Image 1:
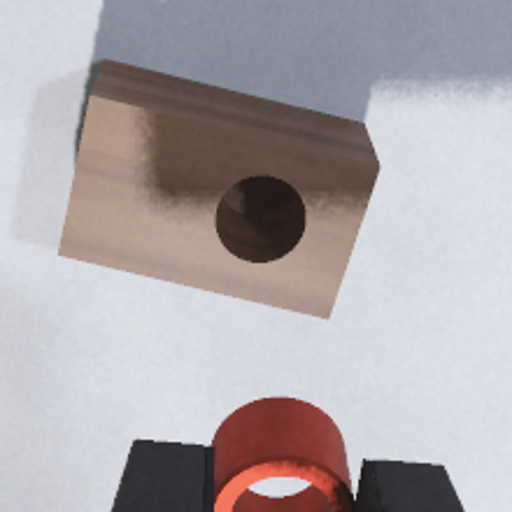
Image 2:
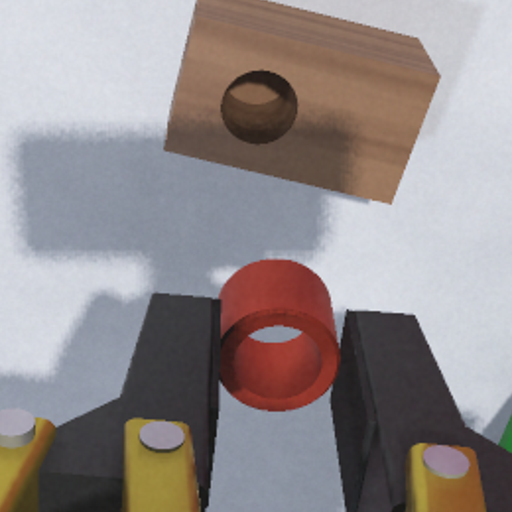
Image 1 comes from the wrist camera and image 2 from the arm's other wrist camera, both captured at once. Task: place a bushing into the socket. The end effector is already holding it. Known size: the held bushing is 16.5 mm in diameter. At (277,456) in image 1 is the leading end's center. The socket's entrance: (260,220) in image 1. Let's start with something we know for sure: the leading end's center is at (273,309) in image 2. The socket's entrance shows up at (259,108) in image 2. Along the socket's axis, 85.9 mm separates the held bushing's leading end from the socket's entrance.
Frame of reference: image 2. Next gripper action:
It's lined up and straight, so slide it straight in.
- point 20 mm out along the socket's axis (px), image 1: (263,259)
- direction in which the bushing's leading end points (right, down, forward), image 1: [0.06, -0.51, 0.86]
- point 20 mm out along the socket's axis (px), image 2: (261,141)
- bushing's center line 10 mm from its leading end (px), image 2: (276,346)
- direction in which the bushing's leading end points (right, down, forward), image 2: [0.06, -0.51, 0.86]
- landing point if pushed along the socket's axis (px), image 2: (259,108)
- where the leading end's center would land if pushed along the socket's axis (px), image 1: (260,219)
